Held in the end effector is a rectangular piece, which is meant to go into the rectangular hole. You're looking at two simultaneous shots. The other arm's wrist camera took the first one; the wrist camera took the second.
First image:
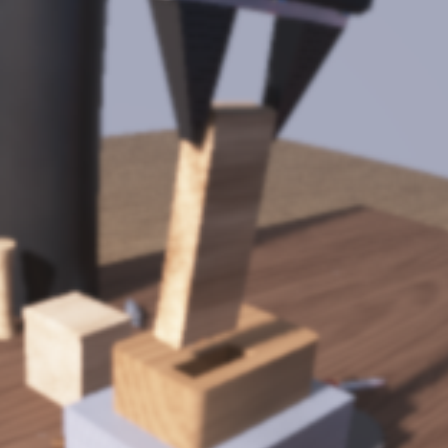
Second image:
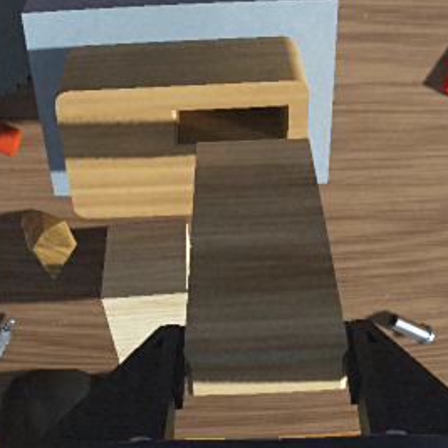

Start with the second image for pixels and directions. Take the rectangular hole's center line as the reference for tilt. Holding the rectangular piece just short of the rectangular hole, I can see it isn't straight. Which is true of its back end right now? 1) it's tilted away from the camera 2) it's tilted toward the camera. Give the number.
2
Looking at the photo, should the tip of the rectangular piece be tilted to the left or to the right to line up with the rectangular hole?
To the left.
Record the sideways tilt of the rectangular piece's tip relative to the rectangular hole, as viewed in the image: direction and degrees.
Right, 2°
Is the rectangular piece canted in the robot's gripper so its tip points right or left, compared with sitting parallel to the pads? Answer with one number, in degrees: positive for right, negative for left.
-2
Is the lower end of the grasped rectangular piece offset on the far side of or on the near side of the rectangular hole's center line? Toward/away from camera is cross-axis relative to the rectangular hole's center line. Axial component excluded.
Far side
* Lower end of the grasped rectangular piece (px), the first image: (196, 334)
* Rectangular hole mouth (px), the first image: (211, 358)
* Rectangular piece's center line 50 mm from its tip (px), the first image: (219, 201)
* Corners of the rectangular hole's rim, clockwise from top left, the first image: (170, 365), (228, 341), (251, 352), (193, 377)
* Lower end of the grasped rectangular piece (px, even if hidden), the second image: (253, 156)
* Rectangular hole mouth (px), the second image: (231, 127)
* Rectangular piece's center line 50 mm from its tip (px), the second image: (260, 270)
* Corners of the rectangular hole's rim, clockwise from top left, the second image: (175, 112), (285, 107), (284, 141), (178, 146)
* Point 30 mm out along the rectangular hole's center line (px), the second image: (237, 193)
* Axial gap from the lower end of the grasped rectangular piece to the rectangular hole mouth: 10 mm
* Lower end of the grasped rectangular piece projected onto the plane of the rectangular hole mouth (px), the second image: (250, 135)
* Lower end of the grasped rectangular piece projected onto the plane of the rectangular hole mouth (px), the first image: (194, 360)
